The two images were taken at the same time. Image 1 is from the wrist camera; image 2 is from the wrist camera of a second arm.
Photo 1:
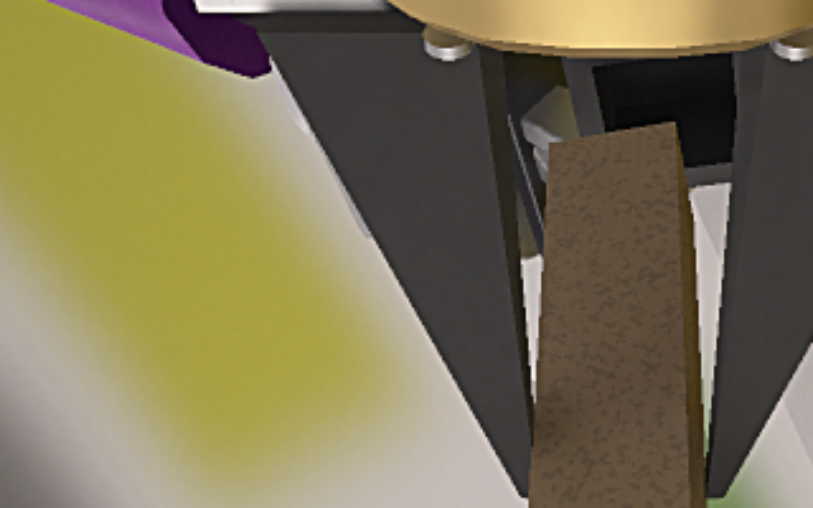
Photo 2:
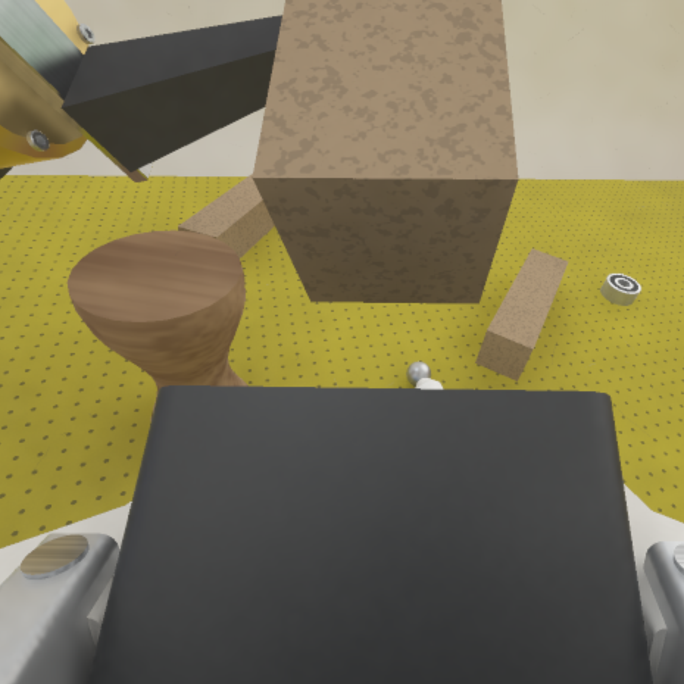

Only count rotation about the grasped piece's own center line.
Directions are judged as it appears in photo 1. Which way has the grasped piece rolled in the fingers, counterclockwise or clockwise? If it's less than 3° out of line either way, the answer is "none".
counterclockwise
